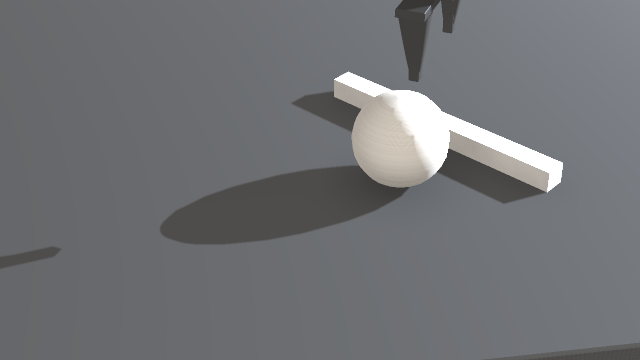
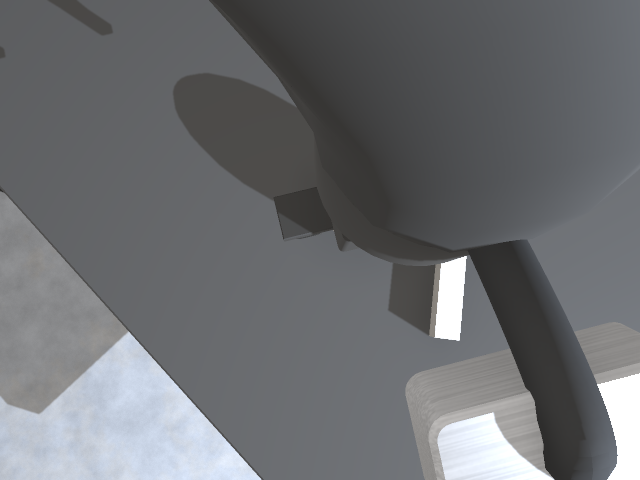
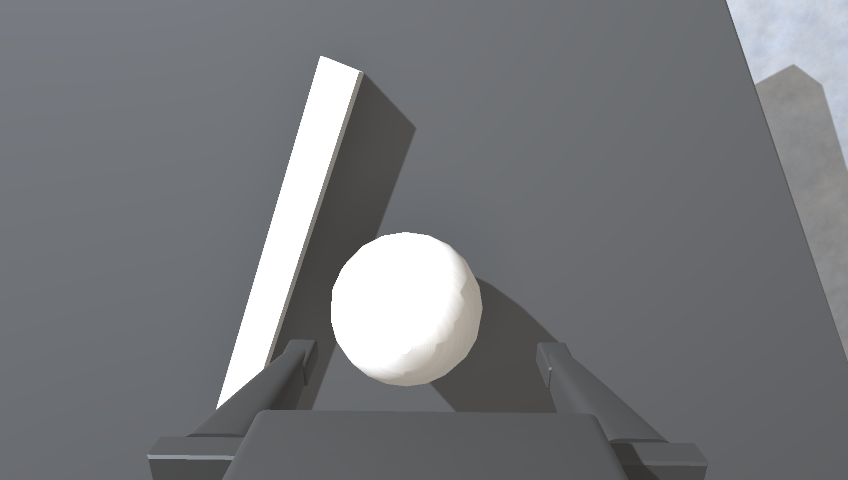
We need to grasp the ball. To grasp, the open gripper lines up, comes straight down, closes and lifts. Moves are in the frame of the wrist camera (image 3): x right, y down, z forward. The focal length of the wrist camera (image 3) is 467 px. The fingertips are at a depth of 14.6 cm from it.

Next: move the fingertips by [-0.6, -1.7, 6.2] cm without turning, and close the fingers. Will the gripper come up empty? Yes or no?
Yes

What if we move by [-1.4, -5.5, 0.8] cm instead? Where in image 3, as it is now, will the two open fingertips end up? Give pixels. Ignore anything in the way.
[280, 177] and [487, 179]

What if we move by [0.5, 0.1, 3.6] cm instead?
[351, 330] and [526, 332]

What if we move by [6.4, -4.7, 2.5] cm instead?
[509, 204] and [695, 206]

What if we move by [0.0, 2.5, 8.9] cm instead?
[358, 356] and [493, 358]

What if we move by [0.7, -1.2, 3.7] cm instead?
[357, 295] and [531, 297]

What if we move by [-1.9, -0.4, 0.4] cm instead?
[260, 334] and [472, 336]

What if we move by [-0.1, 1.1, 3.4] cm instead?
[336, 356] and [513, 358]
